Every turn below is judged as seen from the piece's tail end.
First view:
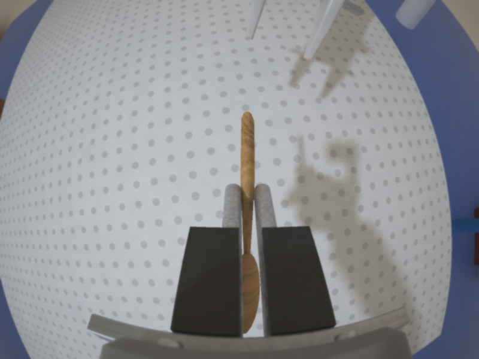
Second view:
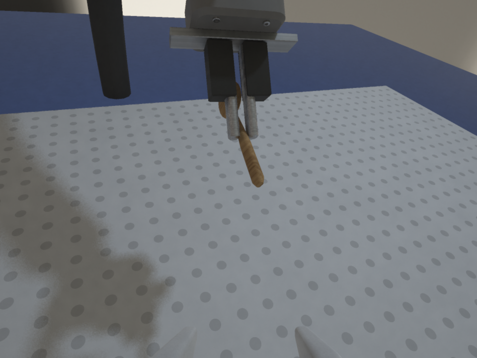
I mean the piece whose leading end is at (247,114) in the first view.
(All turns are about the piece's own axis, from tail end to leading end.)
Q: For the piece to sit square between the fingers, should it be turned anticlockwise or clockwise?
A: Clockwise

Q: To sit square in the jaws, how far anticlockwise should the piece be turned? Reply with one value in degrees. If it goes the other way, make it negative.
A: -31
